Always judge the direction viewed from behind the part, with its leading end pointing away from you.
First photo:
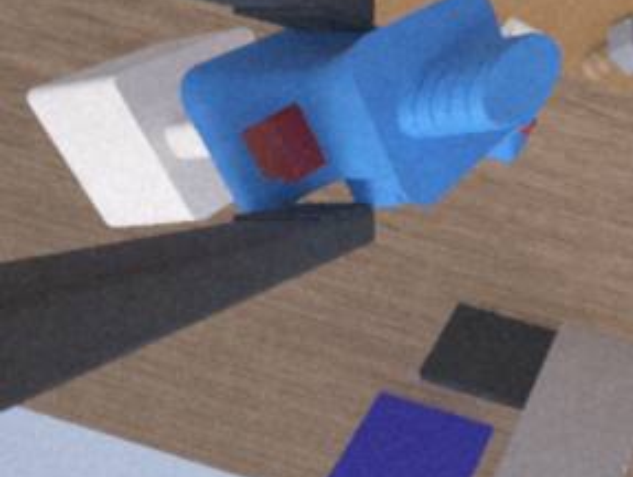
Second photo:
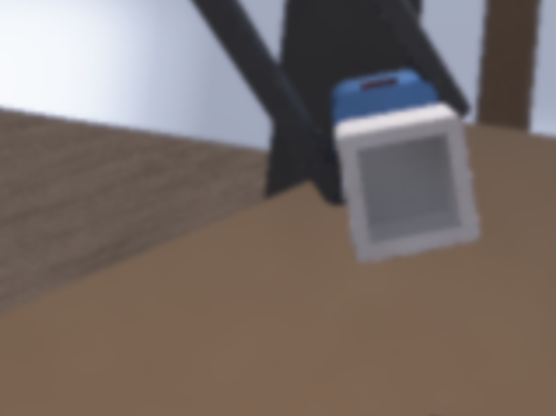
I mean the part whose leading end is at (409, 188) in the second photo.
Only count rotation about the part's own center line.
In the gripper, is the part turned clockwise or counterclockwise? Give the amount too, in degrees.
Counterclockwise, 26°
